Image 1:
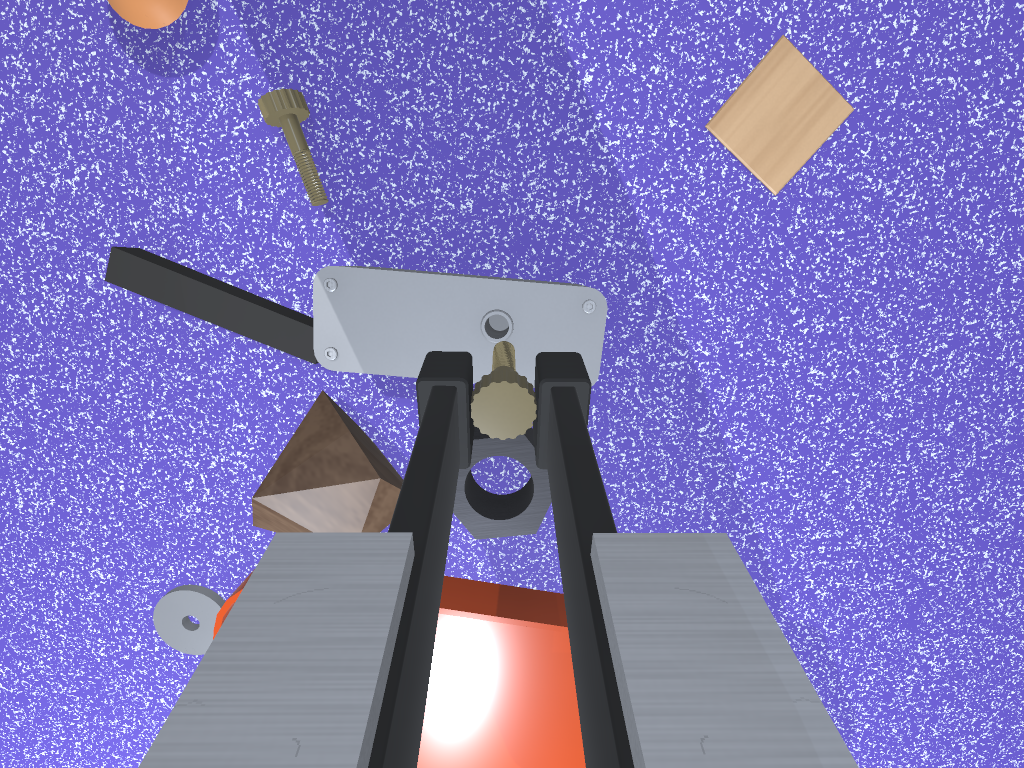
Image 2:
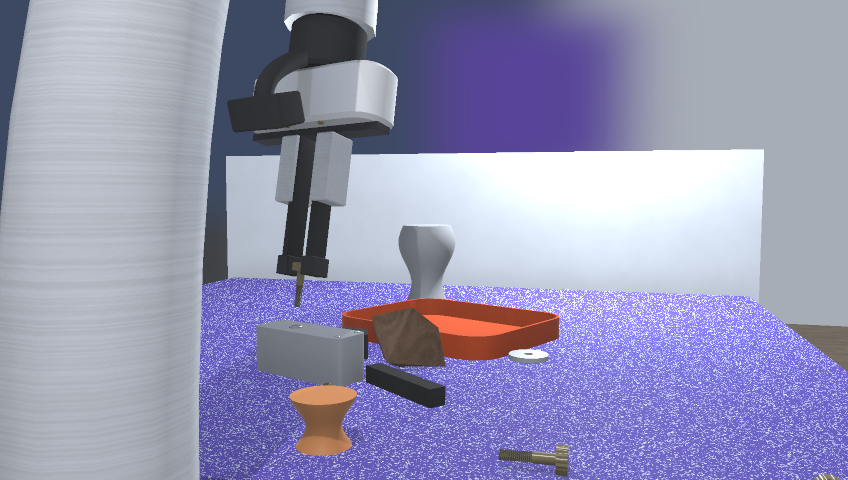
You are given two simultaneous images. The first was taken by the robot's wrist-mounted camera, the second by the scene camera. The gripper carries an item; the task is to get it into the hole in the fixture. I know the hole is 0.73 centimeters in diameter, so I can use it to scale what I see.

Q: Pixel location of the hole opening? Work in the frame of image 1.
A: (496, 326)
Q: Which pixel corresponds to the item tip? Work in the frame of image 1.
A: (503, 350)
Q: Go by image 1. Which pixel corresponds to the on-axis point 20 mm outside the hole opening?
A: (492, 335)
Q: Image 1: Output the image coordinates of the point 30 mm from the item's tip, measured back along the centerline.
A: (503, 403)
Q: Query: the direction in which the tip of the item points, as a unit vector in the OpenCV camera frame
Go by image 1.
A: [-0.01, -0.45, 0.89]
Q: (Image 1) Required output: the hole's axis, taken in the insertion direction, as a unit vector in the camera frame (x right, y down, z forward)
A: [0.02, -0.23, 0.97]
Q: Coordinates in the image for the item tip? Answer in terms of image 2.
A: (297, 306)
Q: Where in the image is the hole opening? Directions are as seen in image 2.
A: (295, 325)
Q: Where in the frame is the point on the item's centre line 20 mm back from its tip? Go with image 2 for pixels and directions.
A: (300, 280)
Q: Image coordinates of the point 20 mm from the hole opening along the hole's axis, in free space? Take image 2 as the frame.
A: (295, 299)
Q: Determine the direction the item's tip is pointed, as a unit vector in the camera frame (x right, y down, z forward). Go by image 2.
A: [-0.09, 0.99, -0.14]
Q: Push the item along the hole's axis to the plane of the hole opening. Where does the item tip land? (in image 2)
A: (297, 324)
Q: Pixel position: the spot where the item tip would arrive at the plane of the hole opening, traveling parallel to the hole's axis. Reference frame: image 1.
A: (505, 343)
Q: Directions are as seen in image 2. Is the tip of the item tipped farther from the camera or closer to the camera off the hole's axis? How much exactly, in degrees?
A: closer, 11 degrees
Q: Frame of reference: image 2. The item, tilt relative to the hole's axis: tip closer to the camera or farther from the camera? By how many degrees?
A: closer, 11 degrees
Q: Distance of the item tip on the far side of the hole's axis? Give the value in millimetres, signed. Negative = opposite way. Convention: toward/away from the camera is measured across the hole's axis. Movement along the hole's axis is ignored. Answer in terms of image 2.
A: 5.4
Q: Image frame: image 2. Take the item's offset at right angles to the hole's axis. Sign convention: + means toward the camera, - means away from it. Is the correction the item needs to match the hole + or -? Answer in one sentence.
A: The correction is +.
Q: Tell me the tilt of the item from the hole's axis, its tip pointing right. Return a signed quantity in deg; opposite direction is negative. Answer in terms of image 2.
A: -7
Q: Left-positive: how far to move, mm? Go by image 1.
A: 2.6 mm
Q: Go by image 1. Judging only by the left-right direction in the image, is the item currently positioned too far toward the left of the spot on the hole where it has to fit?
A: No
